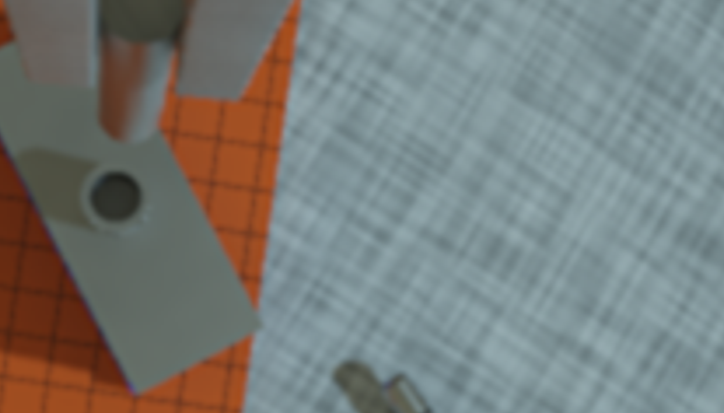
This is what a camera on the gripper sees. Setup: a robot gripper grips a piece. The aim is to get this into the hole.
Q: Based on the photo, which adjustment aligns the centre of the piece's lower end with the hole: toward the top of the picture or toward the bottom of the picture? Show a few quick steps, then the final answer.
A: Bottom at [128, 112], hole at [115, 196]
Gap along the axis ≈ 59.1 mm
Pushed straight in, it lands at [129, 160]
Its miss has a component of 36.5 px toward the top of the picture
Scale that way ≈ 6.06 px/mm
Offset = 36.5 / 6.06 = 6.0 mm
So: down

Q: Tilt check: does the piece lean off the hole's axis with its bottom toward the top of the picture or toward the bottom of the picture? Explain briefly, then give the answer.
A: Bottom at [128, 112]
30 mm back along its center line: [138, 35]
If it were straight, that would be at [128, 70]
The difference has a component of 35.7 px toward the top of the picture
At about 10.08 px/mm, that's 35.7 / 10.08 = 3.5 mm
Its back end leans asin(3.5 / 30) = 7° that way, so its bottom points toward the bottom of the picture
So: down

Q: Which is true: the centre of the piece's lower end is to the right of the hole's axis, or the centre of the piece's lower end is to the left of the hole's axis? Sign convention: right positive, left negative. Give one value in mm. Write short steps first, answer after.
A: Bottom at [128, 112], hole at [115, 196]
Gap along the axis ≈ 59.1 mm
Pushed straight in, it lands at [129, 160]
Its miss has a component of 13.0 px right
Scale that way ≈ 6.07 px/mm
Offset = 13.0 / 6.07 = 2.1 mm
So: 2.1

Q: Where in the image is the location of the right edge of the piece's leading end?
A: [161, 112]

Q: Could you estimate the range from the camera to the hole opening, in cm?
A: 21.5 cm

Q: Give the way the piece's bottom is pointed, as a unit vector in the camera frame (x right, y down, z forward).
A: [-0.09, 0.18, 0.98]

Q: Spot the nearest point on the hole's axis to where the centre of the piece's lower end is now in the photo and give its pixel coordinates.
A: [110, 161]
